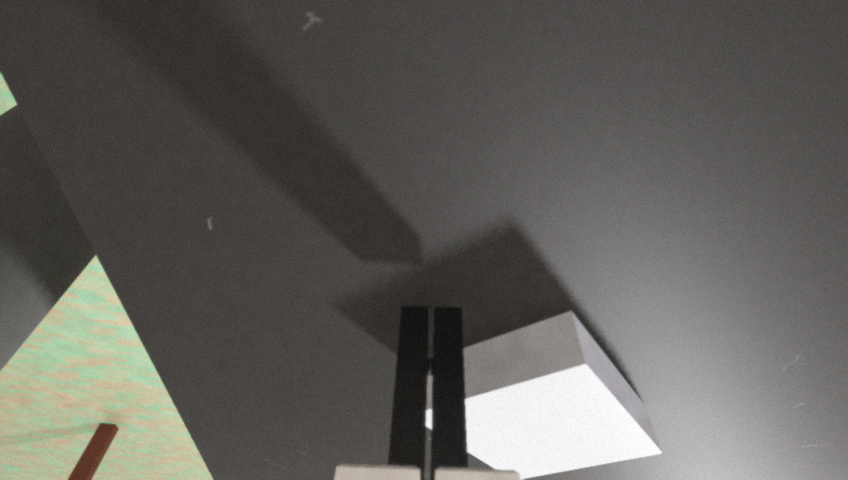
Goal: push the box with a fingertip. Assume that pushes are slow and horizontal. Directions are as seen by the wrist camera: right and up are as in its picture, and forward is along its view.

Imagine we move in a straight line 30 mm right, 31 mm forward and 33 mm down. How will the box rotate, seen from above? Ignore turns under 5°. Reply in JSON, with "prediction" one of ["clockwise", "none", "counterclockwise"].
{"prediction": "none"}
